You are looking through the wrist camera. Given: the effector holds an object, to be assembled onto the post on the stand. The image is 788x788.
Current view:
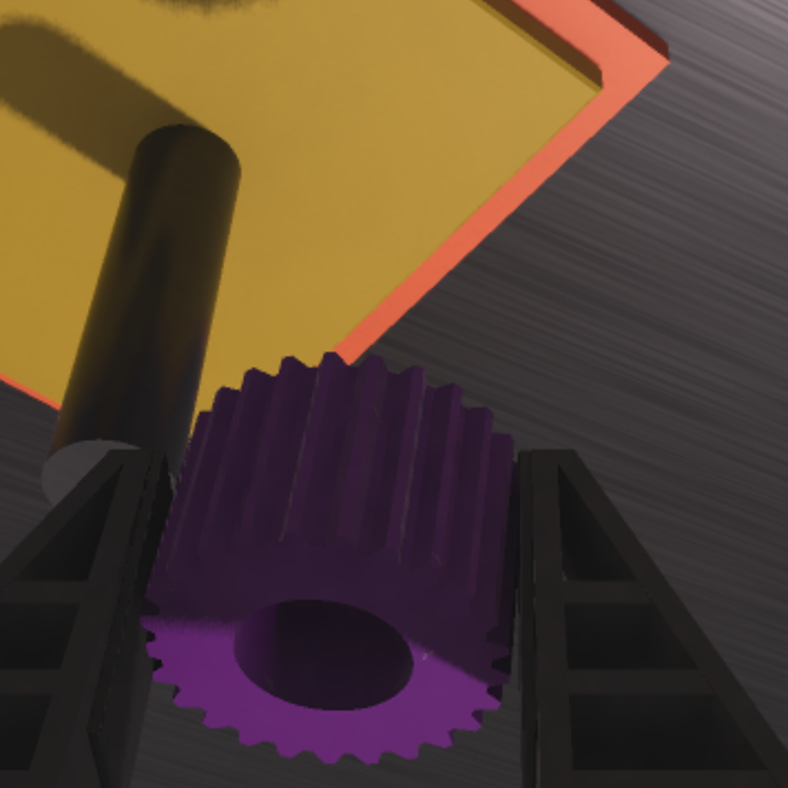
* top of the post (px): (109, 487)
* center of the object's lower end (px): (356, 476)
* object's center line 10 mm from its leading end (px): (339, 569)
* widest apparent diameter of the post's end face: 137 px
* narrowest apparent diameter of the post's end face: 90 px
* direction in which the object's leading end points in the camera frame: [0.07, -0.66, 0.75]
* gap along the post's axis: 14.8 mm
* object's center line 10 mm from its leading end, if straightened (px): (348, 569)
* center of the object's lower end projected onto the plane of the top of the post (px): (367, 355)
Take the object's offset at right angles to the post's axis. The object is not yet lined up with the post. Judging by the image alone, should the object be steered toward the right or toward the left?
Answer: Toward the left
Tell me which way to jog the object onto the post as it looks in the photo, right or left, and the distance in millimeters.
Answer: Left, 21.3 millimeters
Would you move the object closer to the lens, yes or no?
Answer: No
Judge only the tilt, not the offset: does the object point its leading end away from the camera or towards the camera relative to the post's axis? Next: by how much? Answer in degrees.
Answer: 2 deg towards
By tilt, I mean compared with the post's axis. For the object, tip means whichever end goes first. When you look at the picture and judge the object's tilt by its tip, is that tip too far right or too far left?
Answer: The tip is too far right.
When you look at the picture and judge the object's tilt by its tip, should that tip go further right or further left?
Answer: The tip should go further left.
